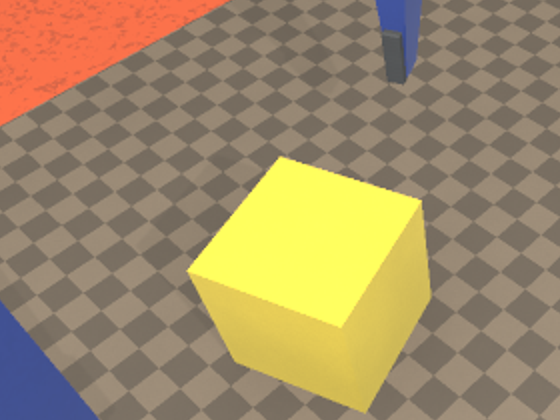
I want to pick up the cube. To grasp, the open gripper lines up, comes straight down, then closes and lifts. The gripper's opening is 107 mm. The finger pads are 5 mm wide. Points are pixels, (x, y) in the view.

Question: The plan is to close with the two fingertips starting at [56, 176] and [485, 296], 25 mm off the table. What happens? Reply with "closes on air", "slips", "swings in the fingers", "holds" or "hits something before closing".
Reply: holds
